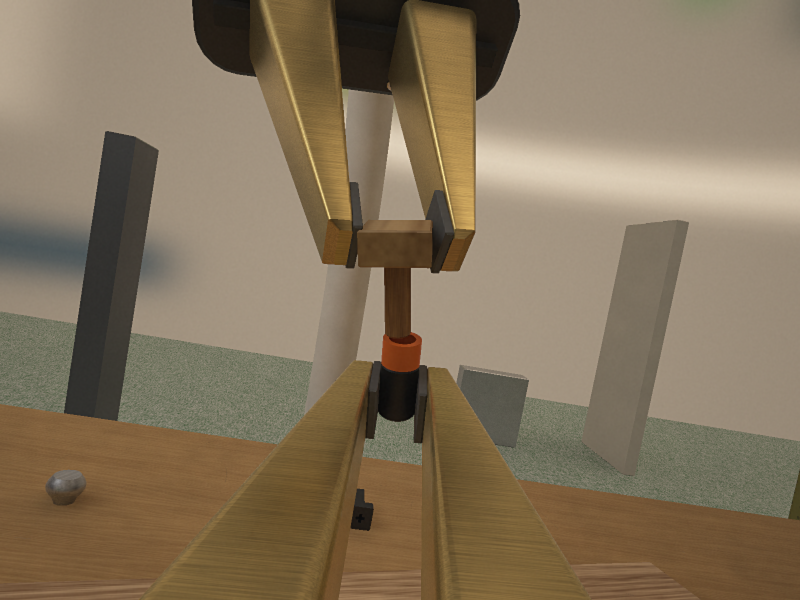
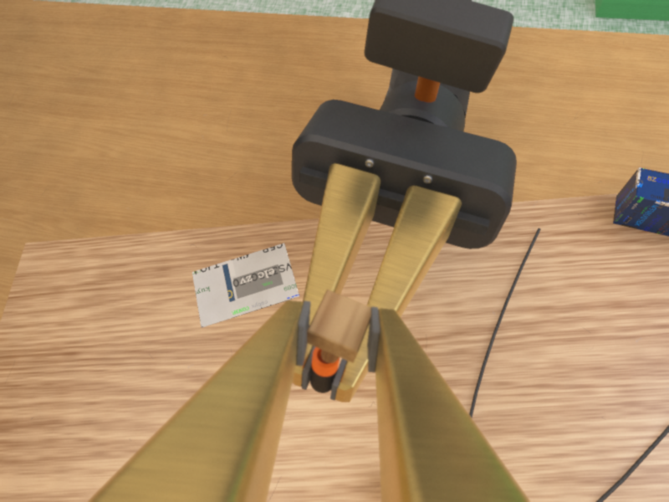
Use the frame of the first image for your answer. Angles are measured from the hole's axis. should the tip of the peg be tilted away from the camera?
yes
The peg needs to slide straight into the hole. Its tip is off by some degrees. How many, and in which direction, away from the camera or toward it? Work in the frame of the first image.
3.6 degrees, toward the camera.
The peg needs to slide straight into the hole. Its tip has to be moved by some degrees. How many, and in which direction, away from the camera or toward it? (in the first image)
3.6 degrees, away from the camera.
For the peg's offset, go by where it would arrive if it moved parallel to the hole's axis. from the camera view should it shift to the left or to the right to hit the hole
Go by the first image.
to the right
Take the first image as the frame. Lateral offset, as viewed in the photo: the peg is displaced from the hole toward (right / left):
Left
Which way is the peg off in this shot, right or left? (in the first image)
It's off to the left.
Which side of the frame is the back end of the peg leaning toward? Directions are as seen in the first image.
Left
